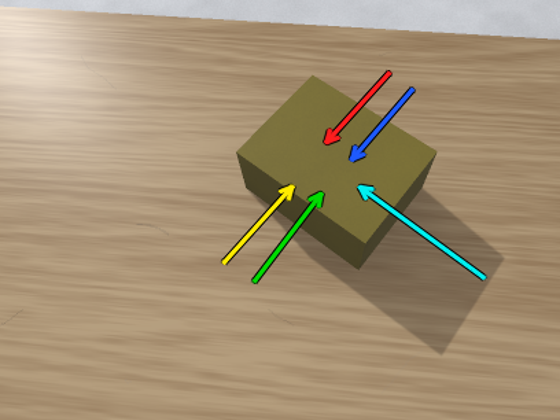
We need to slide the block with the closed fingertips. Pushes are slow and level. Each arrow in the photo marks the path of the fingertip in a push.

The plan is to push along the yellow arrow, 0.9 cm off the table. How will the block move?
It slides, and turns clockwise by about 15° (seen from above).
